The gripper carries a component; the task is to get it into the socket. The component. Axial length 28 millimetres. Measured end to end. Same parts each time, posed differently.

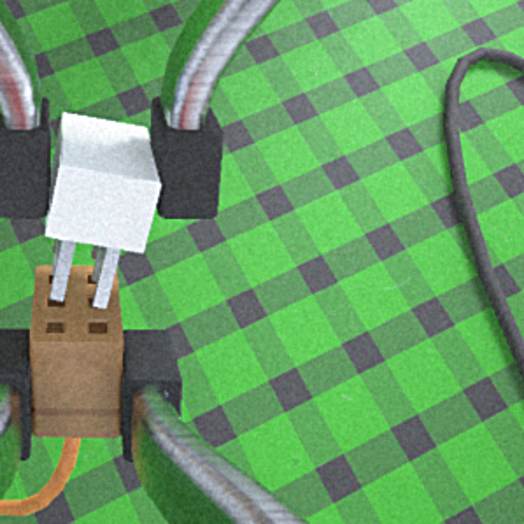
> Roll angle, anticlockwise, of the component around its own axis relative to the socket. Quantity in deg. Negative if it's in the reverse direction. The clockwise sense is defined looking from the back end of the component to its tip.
0.0

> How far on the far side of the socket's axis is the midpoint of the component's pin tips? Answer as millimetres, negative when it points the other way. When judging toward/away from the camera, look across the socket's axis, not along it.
-0.2

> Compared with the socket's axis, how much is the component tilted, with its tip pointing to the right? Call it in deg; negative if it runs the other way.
-11.1

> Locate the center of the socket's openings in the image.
(76, 300)

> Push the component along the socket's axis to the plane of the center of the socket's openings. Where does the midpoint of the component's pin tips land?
(77, 301)

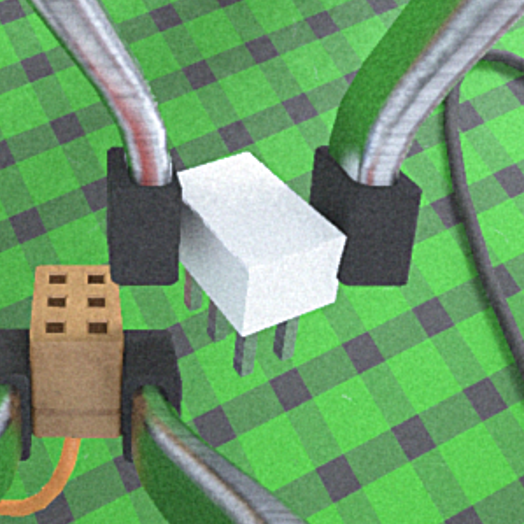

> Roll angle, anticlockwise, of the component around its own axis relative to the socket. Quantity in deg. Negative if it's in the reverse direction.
22.9

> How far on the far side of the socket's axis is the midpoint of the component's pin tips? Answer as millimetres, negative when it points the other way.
-8.9

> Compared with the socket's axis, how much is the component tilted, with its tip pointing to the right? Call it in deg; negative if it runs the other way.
1.0

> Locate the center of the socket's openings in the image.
(76, 300)

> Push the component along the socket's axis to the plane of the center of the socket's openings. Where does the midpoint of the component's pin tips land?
(234, 342)

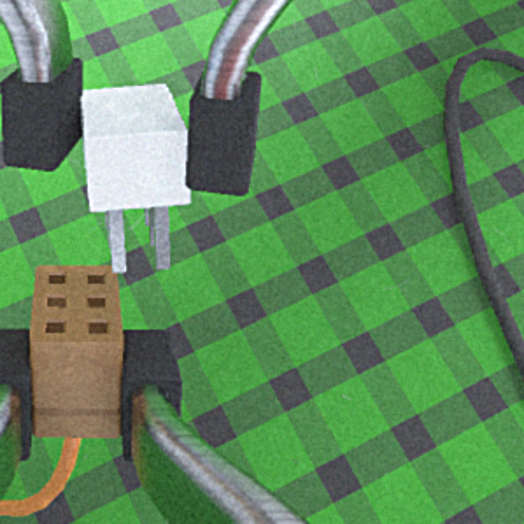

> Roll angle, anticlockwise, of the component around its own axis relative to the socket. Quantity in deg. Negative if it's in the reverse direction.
1.9

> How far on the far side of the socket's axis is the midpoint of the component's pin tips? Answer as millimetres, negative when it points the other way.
2.2

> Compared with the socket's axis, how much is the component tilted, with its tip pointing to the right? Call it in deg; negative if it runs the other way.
4.1

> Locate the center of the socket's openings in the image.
(76, 300)

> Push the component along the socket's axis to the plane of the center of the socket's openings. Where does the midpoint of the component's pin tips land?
(134, 295)

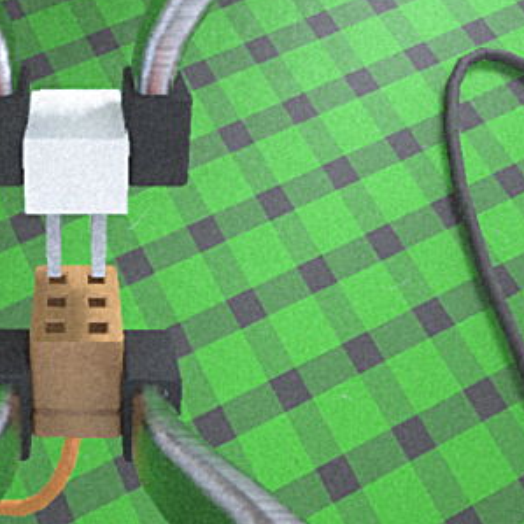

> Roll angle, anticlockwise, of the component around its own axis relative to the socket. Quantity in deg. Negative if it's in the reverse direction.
0.0

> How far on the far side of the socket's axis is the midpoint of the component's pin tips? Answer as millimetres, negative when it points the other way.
0.0

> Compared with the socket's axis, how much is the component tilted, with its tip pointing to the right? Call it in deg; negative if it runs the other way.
0.0

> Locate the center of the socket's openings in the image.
(76, 300)

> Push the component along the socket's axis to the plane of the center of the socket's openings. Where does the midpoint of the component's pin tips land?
(76, 300)

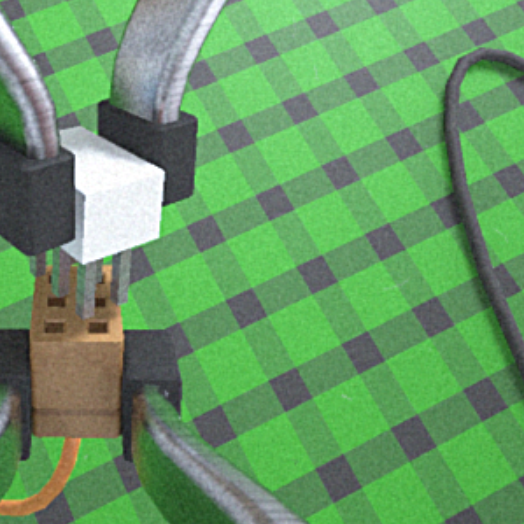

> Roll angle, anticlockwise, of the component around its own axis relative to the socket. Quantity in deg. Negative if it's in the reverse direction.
35.5

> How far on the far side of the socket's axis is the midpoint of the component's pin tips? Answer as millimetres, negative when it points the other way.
0.0

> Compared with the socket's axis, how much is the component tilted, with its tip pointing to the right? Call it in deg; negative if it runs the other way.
-2.3

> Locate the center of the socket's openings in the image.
(76, 300)

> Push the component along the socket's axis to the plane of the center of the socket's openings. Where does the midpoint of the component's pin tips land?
(76, 300)
